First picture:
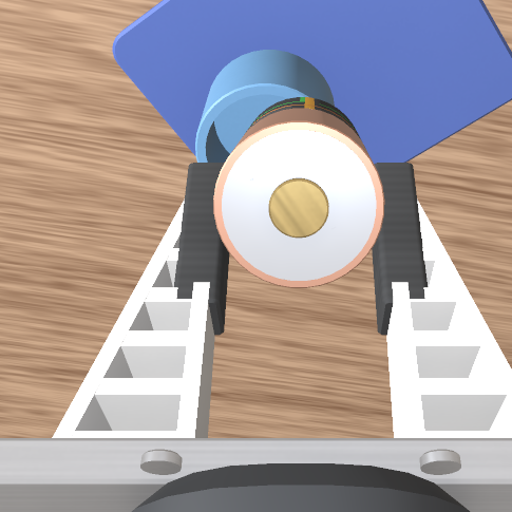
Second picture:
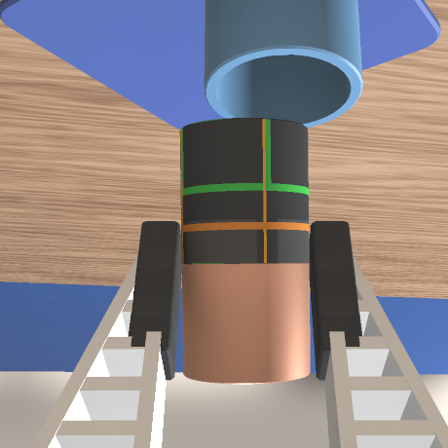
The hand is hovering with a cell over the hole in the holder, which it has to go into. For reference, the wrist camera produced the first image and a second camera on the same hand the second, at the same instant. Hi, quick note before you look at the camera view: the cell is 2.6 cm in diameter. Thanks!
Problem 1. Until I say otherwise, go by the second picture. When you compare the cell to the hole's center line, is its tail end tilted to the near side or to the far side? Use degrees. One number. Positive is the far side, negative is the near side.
17
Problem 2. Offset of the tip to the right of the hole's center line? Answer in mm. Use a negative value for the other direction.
-8.1
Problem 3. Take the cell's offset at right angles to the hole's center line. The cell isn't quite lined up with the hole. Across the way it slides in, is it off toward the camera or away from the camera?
away
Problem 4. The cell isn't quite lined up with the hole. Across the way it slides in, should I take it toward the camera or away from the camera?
toward
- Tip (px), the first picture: (302, 157)
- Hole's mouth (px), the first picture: (266, 152)
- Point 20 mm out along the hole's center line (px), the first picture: (262, 195)
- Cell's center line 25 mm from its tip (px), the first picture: (300, 178)
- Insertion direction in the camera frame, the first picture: [0.01, -0.51, 0.86]
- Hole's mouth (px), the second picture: (283, 93)
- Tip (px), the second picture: (243, 129)
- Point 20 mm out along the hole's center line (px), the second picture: (285, 184)
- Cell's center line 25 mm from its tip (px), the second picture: (245, 252)
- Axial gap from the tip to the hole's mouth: 7.0 mm
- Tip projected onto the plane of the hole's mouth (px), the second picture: (243, 99)
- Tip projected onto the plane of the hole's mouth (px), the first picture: (302, 144)
